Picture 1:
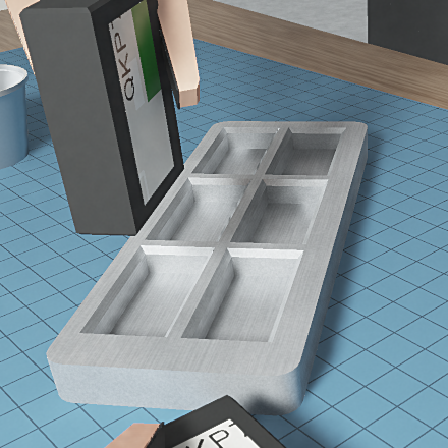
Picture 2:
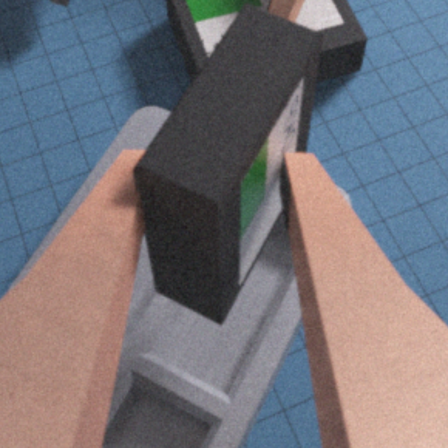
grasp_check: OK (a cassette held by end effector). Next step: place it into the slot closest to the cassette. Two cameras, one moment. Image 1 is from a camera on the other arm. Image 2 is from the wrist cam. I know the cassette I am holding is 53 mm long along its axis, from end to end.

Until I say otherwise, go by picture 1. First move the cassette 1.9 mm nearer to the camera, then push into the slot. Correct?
No. That move goes the wrong way. Move the cassette 1.9 mm further from the camera. Then guide it straight in.

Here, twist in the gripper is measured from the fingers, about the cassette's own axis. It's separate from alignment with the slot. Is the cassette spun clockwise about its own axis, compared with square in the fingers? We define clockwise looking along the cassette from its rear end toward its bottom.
Yes

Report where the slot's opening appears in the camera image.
(152,287)

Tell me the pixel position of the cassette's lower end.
(134,201)

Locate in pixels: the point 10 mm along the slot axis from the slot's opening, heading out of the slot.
(146,256)

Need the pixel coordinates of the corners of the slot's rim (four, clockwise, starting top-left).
(144,248), (207,250), (162,332), (88,329)

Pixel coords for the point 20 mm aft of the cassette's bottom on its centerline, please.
(119,128)

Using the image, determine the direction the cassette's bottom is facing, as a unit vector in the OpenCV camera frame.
[0.05, 0.80, 0.59]

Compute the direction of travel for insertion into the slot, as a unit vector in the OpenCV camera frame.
[0.05, 0.80, 0.59]

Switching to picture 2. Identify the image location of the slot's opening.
(232,288)

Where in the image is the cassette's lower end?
(233,231)

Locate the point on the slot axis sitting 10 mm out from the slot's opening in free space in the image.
(232,272)

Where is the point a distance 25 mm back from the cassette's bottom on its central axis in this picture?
(232,175)

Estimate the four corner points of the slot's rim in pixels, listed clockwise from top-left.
(237,198), (309,232), (227,392), (149,350)

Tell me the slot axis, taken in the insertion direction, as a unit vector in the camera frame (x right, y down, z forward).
[0.02, 0.59, 0.80]

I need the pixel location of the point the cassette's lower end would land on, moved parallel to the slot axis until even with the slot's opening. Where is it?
(233,281)

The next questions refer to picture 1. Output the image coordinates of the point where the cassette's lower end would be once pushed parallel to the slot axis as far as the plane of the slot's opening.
(153,290)
